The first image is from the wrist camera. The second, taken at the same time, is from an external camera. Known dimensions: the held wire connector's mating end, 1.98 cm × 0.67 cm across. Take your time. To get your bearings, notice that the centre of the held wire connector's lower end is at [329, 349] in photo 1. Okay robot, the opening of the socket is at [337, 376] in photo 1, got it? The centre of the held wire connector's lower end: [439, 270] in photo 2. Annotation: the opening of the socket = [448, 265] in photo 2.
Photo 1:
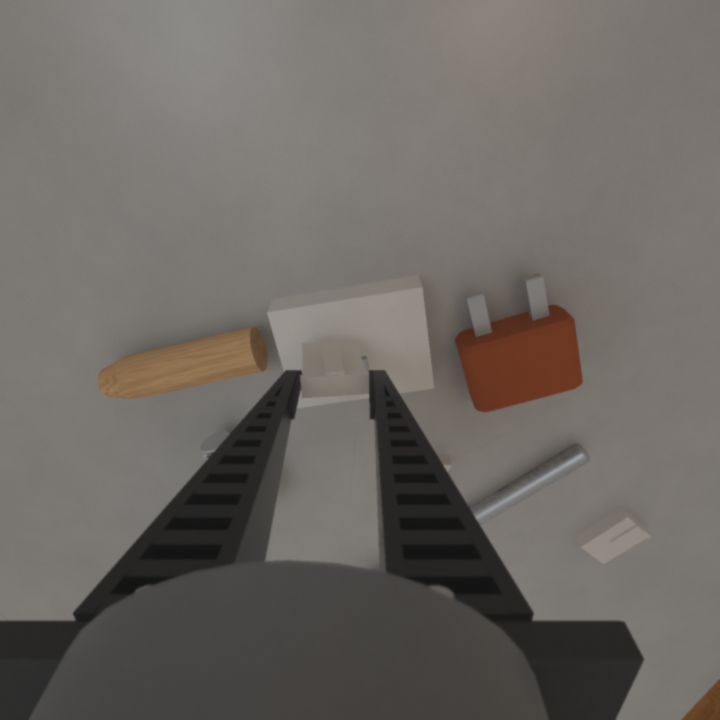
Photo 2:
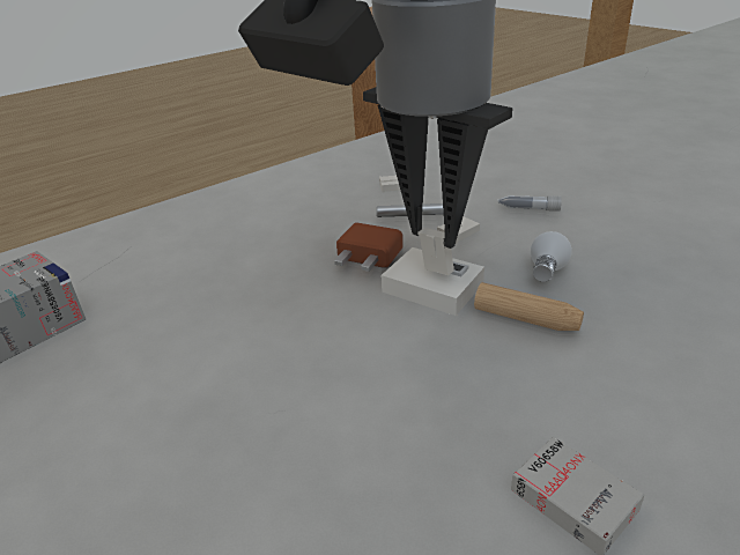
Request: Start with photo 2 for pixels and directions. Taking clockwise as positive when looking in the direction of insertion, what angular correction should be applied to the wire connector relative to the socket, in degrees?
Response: -10°
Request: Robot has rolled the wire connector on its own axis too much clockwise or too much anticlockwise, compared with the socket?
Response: clockwise
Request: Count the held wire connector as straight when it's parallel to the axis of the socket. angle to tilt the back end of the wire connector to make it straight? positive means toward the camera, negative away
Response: +2°
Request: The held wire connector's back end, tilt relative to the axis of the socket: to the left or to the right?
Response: Left
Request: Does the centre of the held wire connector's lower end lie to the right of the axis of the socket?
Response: No
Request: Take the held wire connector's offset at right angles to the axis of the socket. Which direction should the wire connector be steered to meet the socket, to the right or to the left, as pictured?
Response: It should be steered to the right.
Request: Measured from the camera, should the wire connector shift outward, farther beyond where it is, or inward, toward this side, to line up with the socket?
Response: Outward
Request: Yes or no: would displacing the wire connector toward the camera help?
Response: No
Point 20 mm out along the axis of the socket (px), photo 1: [335, 405]
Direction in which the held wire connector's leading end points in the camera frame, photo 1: [-0.13, -0.40, 0.91]
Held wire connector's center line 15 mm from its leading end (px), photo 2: [436, 251]
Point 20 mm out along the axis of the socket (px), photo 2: [449, 240]
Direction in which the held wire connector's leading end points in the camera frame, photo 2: [0.19, 0.84, 0.50]
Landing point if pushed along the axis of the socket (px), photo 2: [439, 275]
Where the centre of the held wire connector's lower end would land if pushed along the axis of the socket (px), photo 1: [330, 344]
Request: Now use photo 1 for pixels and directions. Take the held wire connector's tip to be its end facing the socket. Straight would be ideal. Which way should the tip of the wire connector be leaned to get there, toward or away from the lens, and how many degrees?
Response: Toward the lens, 4°
